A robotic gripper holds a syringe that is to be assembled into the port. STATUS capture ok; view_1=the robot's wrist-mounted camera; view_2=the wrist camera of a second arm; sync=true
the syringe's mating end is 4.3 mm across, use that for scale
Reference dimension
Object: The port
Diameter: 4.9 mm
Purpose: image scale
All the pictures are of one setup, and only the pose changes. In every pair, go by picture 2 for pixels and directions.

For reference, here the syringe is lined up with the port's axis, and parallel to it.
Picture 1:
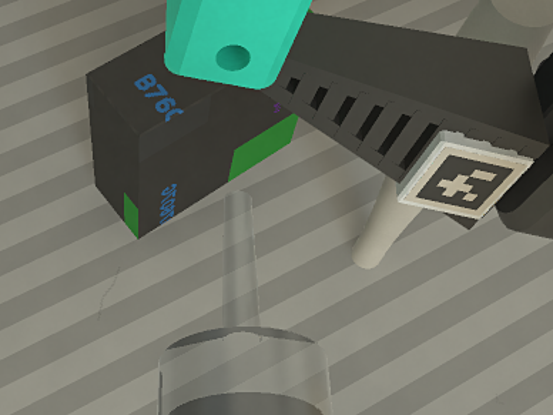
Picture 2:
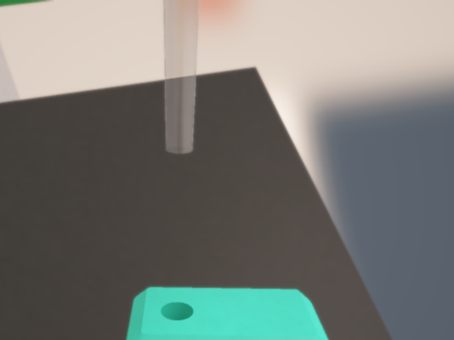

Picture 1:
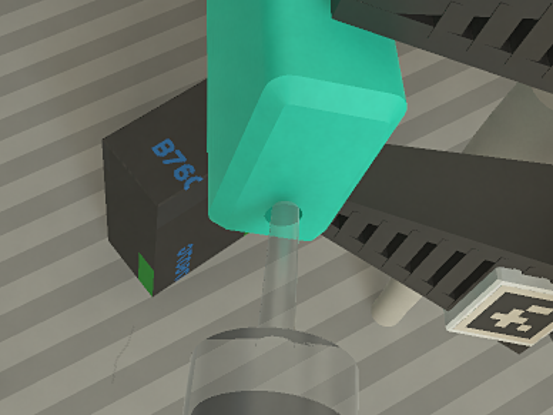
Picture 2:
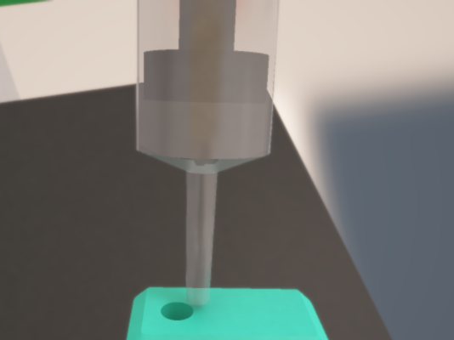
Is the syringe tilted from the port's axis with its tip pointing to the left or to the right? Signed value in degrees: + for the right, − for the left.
0

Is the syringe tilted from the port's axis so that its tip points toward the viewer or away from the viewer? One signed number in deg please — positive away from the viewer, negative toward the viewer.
-7

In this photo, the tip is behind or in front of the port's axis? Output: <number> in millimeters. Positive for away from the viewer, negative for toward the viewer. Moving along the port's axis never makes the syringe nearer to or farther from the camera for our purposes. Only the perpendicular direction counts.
0.9

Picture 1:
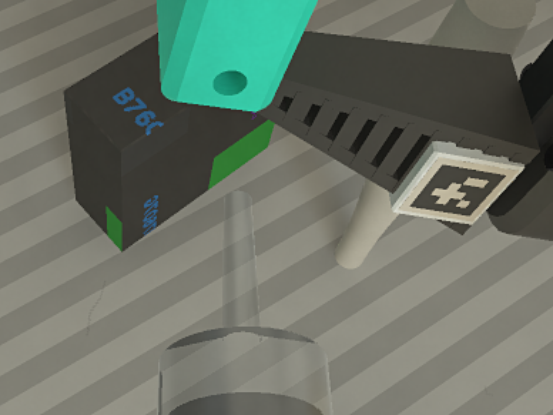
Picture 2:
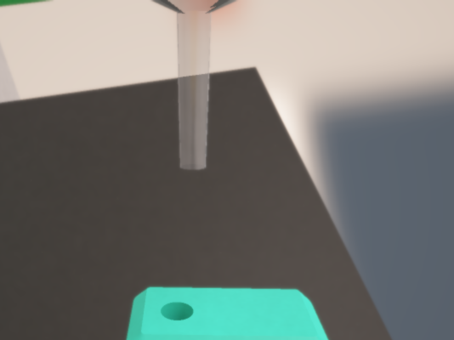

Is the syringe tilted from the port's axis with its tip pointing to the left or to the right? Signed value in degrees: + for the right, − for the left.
1

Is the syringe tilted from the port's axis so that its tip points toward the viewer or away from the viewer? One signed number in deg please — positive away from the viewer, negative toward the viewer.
-4

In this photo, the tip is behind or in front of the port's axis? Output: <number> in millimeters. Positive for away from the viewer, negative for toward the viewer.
1.5

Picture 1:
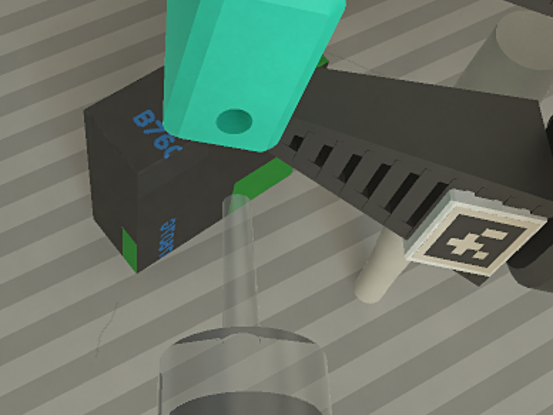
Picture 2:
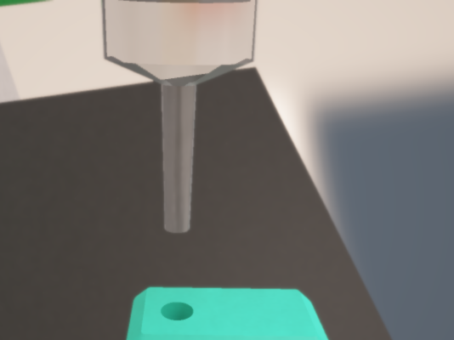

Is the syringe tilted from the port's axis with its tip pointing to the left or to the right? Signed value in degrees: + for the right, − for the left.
0

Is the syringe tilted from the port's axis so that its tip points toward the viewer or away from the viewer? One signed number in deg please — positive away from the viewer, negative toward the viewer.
0

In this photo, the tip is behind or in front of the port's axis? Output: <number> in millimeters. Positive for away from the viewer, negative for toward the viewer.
0.0

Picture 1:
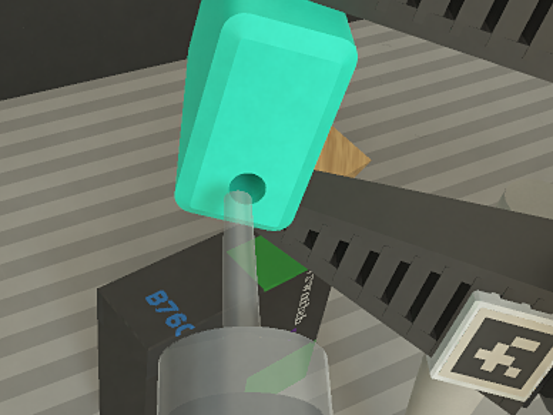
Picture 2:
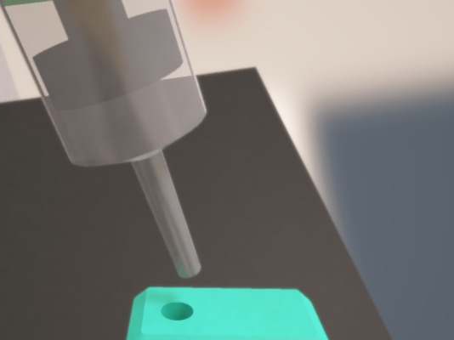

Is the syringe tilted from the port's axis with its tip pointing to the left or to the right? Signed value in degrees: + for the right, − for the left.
18

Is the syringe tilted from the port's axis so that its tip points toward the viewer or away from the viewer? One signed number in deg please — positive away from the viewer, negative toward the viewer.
7

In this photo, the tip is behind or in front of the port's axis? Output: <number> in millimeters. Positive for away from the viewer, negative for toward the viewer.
1.9

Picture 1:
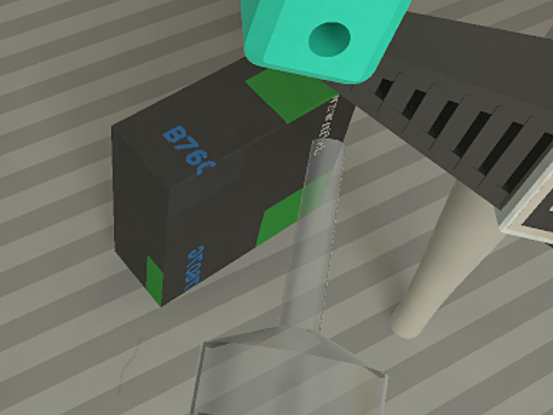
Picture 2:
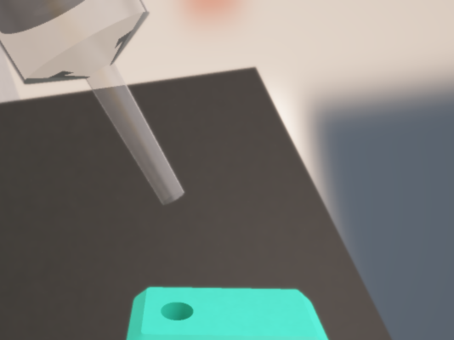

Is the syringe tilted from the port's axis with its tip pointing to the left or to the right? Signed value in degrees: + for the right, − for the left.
30

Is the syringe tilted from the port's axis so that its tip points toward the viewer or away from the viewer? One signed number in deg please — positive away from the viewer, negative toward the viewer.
-5

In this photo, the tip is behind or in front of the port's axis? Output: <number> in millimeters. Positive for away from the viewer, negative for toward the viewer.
1.7
